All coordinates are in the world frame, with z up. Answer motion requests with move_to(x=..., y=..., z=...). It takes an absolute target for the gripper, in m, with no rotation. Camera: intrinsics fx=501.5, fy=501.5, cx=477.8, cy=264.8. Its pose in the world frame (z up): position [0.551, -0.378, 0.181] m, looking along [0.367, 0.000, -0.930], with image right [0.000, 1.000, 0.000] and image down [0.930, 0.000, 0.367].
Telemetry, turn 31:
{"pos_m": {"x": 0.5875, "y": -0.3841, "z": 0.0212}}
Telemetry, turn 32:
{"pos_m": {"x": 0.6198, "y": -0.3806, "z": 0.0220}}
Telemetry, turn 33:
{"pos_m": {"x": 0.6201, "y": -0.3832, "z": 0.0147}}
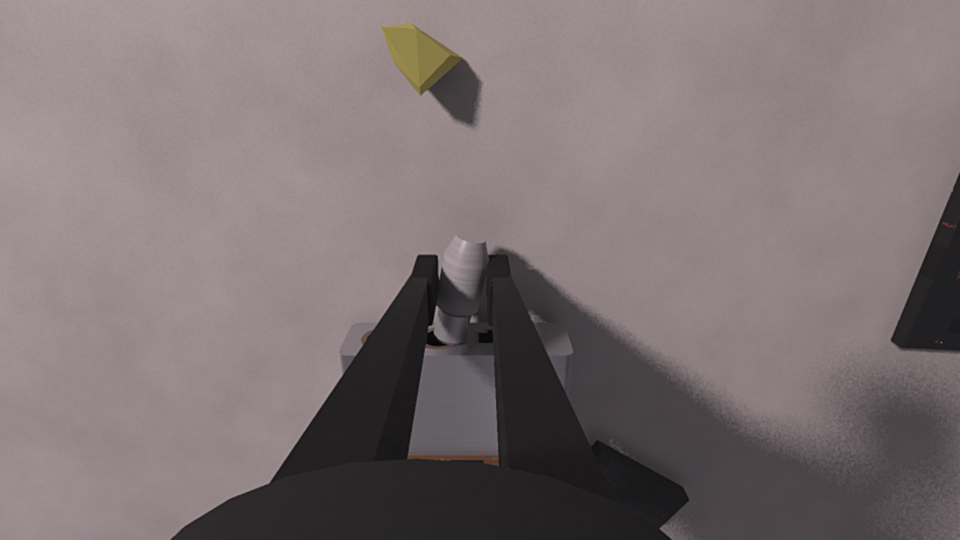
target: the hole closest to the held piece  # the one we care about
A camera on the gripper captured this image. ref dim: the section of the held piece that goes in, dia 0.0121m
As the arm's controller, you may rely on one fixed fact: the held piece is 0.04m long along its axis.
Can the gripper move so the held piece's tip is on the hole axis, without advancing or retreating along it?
move_to(x=0.6201, y=-0.3870, z=0.0124)
